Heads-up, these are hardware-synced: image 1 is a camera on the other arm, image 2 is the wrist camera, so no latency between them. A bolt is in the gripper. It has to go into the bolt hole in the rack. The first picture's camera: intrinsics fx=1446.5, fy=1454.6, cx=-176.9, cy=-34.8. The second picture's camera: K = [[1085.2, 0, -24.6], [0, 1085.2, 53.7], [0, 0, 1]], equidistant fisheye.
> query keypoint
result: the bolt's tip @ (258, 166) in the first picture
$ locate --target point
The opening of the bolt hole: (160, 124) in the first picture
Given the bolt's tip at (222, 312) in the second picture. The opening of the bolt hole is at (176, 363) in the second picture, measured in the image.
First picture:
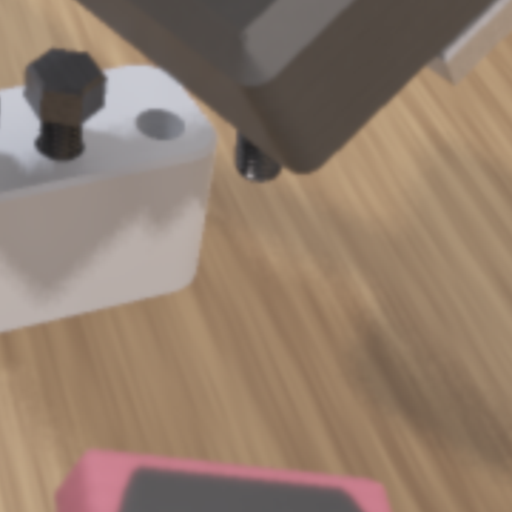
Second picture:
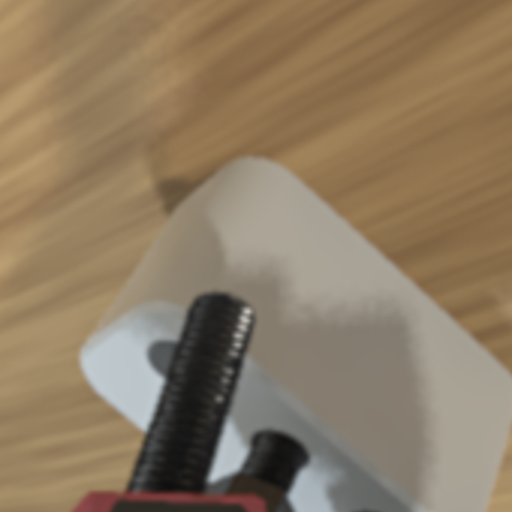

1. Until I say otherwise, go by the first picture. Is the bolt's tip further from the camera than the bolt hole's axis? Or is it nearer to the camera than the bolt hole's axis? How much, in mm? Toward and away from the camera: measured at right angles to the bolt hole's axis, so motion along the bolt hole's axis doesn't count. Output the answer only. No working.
16.3 mm nearer
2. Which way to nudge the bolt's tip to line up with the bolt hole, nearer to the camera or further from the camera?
further
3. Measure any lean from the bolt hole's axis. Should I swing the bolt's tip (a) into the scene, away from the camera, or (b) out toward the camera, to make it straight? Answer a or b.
b
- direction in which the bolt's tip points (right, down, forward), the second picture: [0.37, -0.57, 0.73]
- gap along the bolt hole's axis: 7.9 mm
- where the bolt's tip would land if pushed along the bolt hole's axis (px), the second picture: (247, 268)
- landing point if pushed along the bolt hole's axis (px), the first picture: (251, 201)
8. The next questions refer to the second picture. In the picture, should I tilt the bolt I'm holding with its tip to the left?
No
